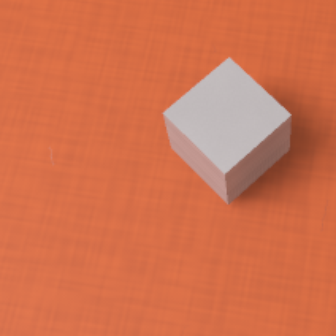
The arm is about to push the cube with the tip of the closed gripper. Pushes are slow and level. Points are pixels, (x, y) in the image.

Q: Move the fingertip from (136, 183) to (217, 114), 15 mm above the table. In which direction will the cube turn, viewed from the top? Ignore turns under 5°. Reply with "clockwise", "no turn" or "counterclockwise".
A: clockwise
